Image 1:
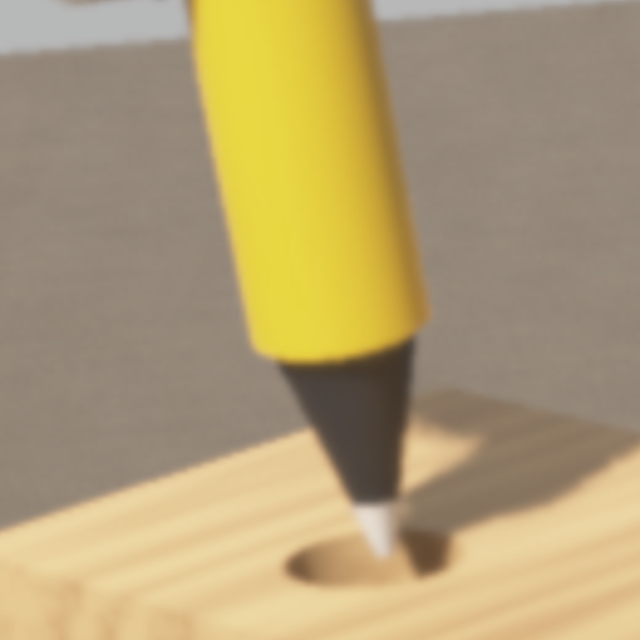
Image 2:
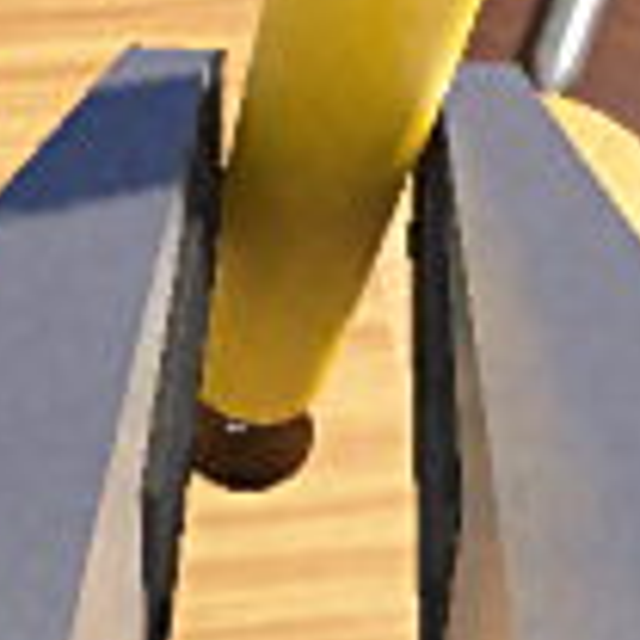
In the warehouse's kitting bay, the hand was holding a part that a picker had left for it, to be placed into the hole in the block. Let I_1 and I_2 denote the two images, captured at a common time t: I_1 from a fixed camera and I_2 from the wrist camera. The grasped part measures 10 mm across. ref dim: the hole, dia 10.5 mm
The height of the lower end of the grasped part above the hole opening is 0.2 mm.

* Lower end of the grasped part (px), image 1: [386, 553]
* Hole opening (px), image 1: [374, 558]
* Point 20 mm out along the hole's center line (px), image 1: [340, 223]
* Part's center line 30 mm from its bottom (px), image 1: [289, 54]
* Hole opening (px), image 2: [245, 430]
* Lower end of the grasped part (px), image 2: [236, 426]
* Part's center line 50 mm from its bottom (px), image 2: [341, 90]
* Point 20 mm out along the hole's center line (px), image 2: [250, 324]
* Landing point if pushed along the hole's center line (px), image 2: [236, 427]
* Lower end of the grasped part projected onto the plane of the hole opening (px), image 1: [386, 556]

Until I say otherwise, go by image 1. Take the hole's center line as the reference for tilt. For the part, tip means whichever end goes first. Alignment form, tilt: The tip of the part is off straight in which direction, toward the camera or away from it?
The tip is off straight by 2° away from the camera.

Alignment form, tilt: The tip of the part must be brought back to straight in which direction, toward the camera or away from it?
The tip must be brought back 2° toward the camera.

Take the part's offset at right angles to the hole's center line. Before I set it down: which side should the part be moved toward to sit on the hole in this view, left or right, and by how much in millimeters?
Left, 0.7 millimeters

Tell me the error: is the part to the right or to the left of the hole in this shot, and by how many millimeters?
To the right, 0.7 millimeters

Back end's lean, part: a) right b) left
b
